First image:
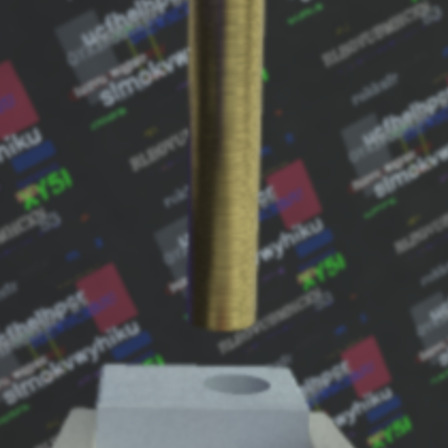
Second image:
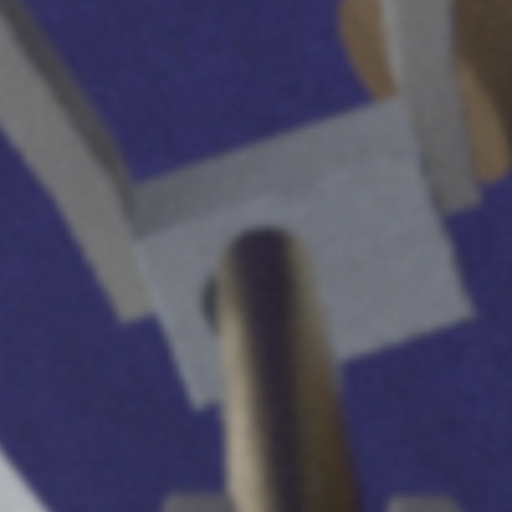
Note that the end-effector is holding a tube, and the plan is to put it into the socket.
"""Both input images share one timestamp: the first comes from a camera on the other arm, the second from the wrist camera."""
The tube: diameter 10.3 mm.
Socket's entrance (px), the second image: (252, 301)
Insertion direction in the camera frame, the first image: [-0.01, 0.98, 0.20]
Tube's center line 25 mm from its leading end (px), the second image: (277, 353)
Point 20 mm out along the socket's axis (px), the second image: (259, 378)
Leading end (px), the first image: (220, 319)
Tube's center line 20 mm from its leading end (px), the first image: (223, 188)

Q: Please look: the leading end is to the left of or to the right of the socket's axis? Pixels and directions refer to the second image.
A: Right

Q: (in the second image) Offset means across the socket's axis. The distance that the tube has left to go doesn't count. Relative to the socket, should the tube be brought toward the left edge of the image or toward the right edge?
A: It should be brought toward the left edge.
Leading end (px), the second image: (267, 275)
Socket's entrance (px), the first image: (236, 383)

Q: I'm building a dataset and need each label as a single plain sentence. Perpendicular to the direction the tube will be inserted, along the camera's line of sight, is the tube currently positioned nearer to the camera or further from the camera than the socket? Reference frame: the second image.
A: It is positioned nearer to the camera.
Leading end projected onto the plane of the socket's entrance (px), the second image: (261, 232)

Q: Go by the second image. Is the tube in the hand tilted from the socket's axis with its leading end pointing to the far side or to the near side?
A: Far side
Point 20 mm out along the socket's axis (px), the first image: (241, 261)
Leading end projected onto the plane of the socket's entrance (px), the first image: (218, 397)

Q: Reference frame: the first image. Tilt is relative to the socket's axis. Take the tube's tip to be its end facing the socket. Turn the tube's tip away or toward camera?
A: toward
